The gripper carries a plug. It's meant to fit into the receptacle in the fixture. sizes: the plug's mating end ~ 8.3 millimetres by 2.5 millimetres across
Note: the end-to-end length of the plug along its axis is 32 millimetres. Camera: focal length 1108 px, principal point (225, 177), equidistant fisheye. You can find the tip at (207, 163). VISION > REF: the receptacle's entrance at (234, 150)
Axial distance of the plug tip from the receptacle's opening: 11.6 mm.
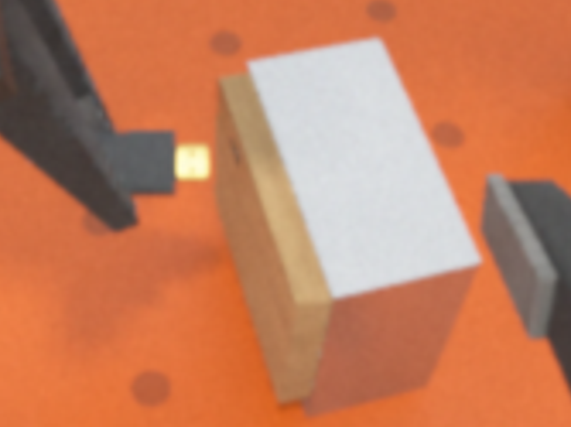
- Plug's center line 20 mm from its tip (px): (119, 163)
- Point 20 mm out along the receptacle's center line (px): (157, 165)
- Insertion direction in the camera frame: [0.97, -0.20, 0.17]
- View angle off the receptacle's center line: 79.7°
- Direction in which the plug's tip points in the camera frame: [1.00, -0.01, 0.04]
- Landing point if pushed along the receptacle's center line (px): (256, 153)

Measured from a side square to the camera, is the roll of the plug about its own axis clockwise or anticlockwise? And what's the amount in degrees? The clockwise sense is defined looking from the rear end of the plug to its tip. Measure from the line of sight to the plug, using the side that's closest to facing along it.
Can't tell exactly from this view: probably between 22.0° clockwise and 22.0° anticlockwise. A closer look or another angle would help.

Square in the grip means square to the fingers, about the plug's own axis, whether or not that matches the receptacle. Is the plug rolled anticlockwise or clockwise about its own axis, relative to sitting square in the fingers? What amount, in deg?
Can't tell exactly from this view: somewhere between 55.0° clockwise and 11.0° clockwise. I'd look again from closer, or from another side.

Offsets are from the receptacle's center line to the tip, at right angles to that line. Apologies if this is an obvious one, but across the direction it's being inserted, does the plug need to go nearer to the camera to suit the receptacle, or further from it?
further

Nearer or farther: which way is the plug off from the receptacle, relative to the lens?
Nearer

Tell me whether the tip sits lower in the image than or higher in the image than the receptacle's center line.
Lower

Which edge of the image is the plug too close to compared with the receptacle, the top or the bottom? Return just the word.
bottom

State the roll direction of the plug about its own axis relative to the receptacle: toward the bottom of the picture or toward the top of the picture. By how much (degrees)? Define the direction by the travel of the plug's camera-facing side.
Hard to tell from this view: probably between 16.0° down and 60.0° down. A closer look or another angle would help.

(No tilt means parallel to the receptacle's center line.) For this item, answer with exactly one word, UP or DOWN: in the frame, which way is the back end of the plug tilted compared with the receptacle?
UP

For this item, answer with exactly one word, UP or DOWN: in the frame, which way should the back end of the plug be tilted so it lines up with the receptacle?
DOWN
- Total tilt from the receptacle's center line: 13.4°
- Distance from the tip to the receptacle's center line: 26.3 mm
